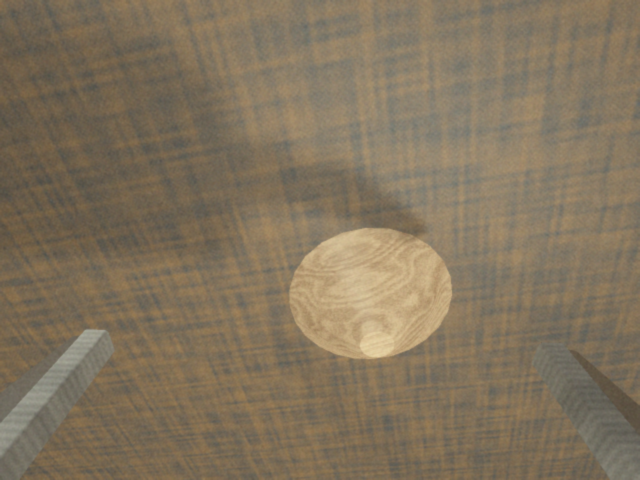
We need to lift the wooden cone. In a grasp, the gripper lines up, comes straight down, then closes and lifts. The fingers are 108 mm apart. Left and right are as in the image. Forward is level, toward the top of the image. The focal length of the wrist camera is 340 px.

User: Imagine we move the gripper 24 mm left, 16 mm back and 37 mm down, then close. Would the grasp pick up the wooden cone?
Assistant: No.

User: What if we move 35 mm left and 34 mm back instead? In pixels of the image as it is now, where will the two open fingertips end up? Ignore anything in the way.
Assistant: (30, 420) and (384, 432)

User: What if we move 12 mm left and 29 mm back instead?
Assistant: (100, 413) and (463, 424)
